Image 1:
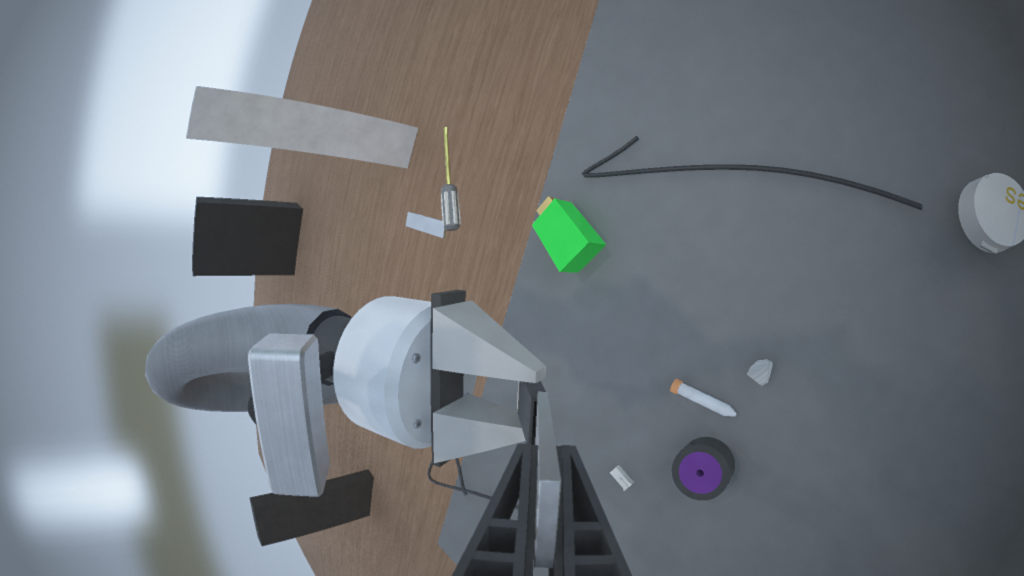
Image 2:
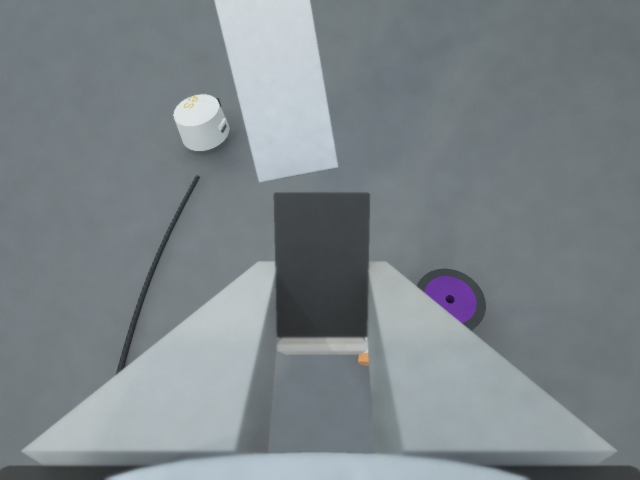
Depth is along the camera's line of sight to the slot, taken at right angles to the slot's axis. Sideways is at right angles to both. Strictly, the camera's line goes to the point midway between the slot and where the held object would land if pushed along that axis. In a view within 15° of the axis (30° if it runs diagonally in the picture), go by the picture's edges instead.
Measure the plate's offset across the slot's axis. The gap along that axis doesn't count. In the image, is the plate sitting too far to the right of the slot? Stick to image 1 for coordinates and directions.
Yes
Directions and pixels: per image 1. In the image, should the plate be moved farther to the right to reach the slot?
No
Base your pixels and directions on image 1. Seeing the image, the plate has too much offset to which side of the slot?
The right
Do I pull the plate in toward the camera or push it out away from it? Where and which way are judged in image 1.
Push it out away from the camera, 5.2 mm.
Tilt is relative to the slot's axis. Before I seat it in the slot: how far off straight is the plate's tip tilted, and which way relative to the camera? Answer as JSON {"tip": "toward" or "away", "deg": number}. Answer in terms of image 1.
{"tip": "away", "deg": 14}
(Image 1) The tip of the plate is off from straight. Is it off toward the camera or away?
away
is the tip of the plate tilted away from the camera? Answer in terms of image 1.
yes
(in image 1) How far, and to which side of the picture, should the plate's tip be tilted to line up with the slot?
5° to the left
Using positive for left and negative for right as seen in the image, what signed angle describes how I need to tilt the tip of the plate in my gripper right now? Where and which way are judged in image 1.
5°
